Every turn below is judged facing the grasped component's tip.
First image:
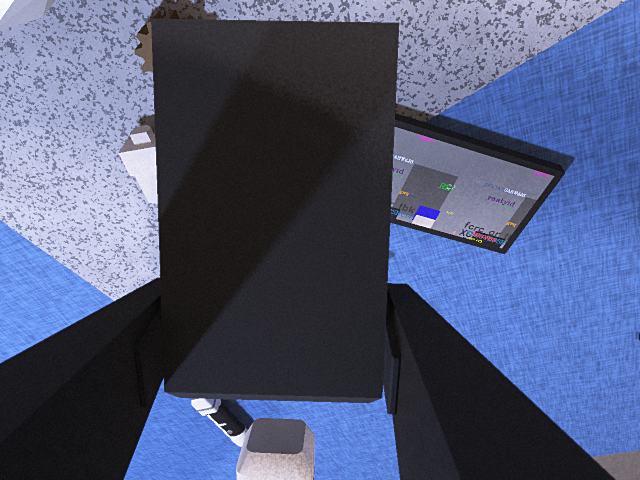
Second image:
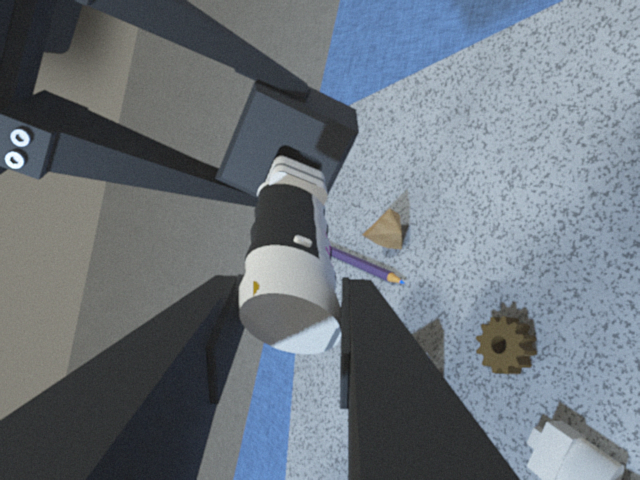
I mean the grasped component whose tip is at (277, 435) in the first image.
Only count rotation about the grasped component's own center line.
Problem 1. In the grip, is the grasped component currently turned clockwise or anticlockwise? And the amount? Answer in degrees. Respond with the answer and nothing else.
23 degrees anticlockwise
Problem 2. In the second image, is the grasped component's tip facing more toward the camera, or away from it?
away
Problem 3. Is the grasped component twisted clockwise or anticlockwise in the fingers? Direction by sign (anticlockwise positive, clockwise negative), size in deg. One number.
23
